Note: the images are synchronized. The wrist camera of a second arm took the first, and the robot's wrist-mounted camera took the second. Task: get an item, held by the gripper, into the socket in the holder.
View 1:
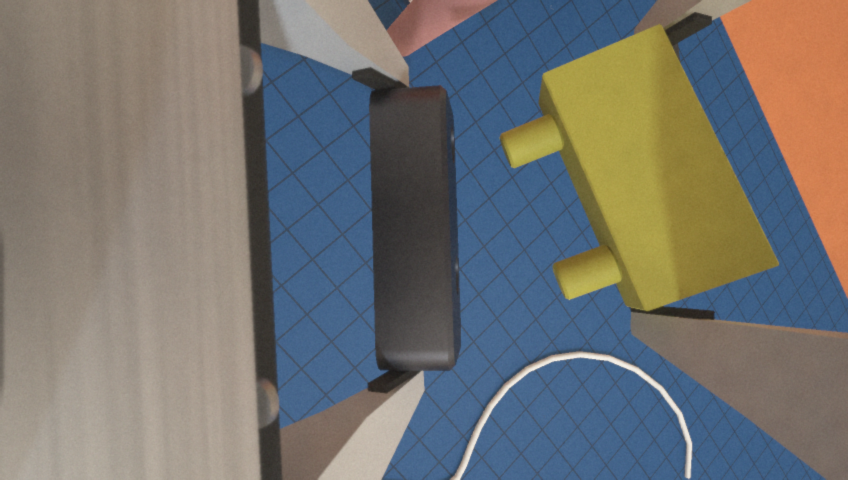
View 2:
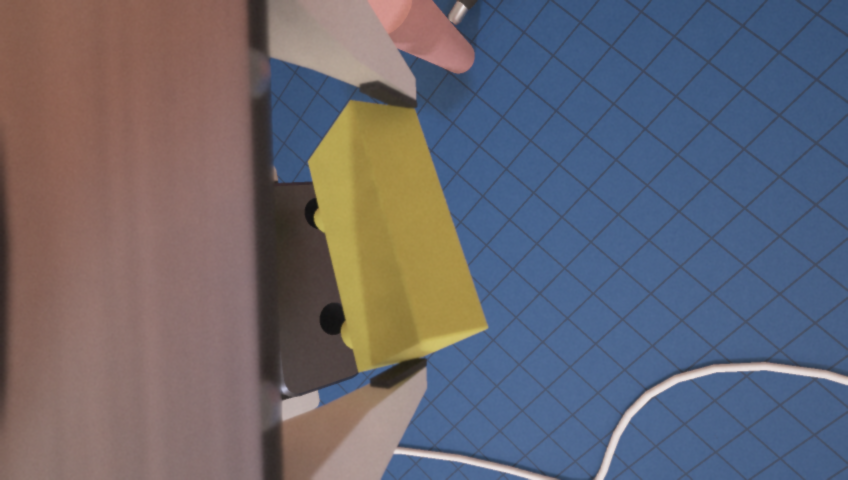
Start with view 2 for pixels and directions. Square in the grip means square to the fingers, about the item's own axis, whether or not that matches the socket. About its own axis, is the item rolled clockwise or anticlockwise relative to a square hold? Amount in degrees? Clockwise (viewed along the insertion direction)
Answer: 1° anticlockwise

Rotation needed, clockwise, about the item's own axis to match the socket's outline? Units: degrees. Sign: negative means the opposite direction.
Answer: -4

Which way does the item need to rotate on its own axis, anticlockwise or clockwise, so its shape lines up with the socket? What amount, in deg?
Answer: 4° anticlockwise

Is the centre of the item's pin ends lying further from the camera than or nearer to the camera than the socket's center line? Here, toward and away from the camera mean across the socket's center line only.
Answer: Nearer

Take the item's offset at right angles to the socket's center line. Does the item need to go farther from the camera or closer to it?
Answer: Farther from the camera, by 5.2 mm.

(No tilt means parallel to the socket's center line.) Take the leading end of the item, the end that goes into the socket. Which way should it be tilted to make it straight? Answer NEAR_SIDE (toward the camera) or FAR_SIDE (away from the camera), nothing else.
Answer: NEAR_SIDE

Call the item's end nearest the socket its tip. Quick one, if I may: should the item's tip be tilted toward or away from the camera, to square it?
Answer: Toward

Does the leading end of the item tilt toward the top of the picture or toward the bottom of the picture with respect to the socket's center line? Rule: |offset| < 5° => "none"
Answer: Down

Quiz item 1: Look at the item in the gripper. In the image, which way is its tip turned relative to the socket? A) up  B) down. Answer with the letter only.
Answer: B
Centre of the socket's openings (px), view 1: (455, 209)
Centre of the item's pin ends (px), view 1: (531, 215)
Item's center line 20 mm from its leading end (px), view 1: (618, 182)
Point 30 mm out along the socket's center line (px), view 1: (584, 204)
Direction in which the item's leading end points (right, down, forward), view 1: [-0.92, 0.36, 0.13]
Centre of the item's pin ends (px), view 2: (341, 275)
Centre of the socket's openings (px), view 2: (326, 265)
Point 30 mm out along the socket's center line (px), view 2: (383, 260)
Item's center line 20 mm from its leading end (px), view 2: (376, 244)
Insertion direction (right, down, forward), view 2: [-0.62, 0.11, 0.77]
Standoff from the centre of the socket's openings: 17.5 mm
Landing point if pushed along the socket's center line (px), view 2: (311, 277)
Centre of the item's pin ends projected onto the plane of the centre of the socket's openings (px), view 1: (453, 218)
